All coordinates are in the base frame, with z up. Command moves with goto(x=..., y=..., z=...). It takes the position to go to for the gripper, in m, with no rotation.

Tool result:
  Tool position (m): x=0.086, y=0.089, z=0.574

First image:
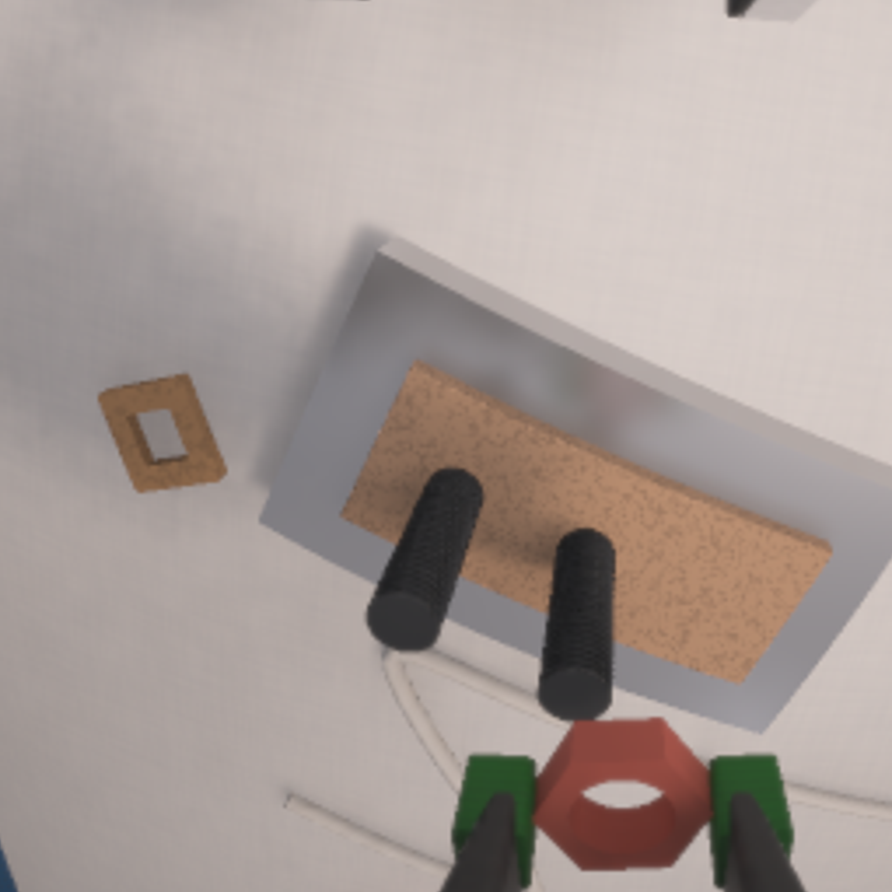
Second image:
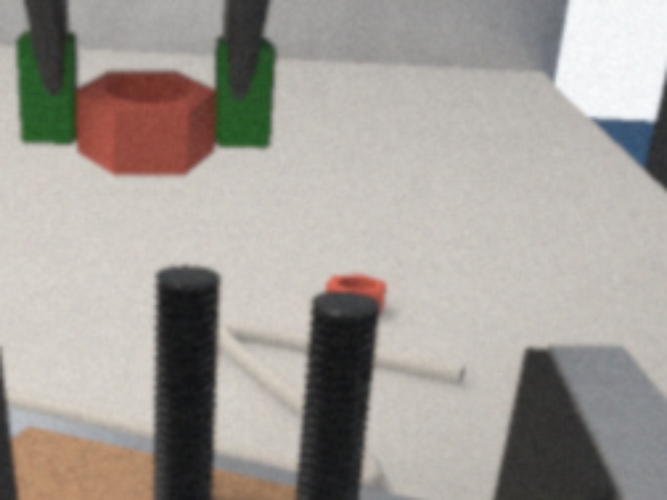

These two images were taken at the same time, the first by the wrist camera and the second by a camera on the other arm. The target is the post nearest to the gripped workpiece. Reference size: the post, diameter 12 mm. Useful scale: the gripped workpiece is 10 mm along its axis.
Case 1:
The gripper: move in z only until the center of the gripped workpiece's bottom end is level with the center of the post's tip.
goto(x=0.086, y=0.089, z=0.553)

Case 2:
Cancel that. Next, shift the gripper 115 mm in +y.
goto(x=0.086, y=0.204, z=0.574)
